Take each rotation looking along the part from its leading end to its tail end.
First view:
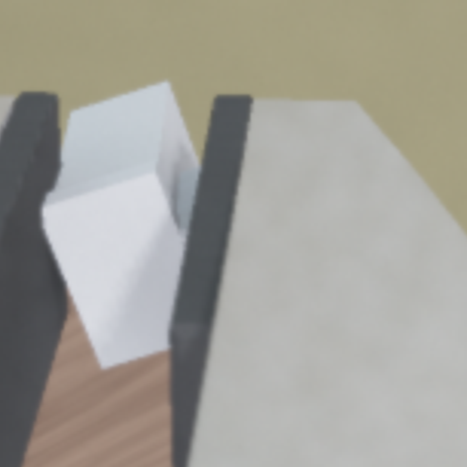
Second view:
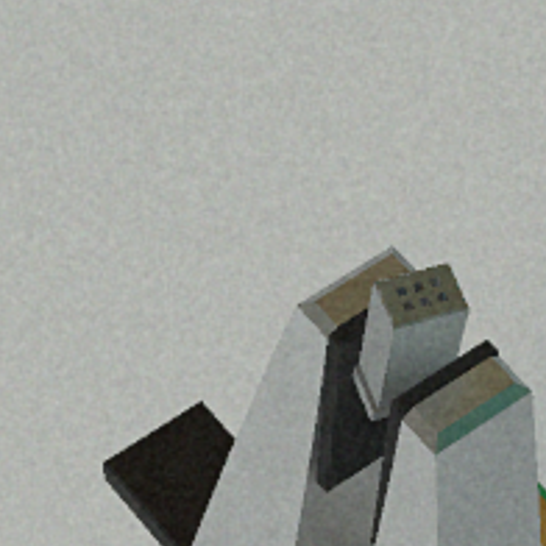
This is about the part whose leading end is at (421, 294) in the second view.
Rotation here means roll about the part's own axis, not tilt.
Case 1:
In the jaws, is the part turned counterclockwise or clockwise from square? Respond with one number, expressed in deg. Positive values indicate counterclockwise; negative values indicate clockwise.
-18

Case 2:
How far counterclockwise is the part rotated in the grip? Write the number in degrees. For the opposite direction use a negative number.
-18
